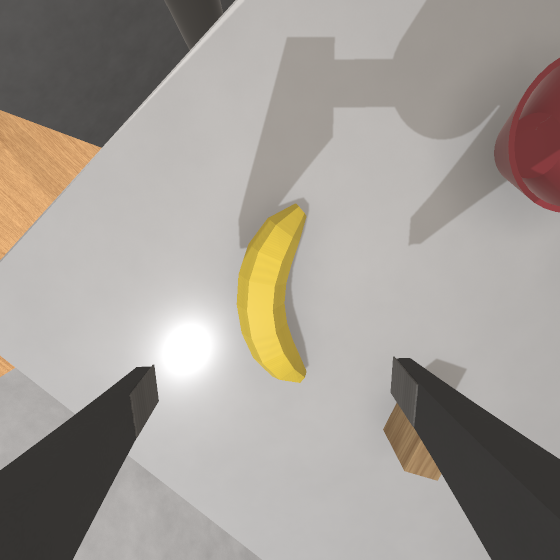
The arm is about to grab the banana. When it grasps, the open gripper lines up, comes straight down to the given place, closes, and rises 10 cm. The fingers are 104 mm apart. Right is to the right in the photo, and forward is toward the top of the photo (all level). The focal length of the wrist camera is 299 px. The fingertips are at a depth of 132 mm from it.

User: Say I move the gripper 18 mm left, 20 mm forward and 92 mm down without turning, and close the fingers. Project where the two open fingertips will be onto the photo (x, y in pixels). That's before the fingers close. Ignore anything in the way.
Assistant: (176, 287) and (319, 283)

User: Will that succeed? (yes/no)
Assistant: yes

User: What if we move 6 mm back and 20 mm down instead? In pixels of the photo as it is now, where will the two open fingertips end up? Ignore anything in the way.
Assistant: (172, 372) and (375, 365)

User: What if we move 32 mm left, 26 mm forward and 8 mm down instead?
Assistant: (84, 321) and (318, 314)
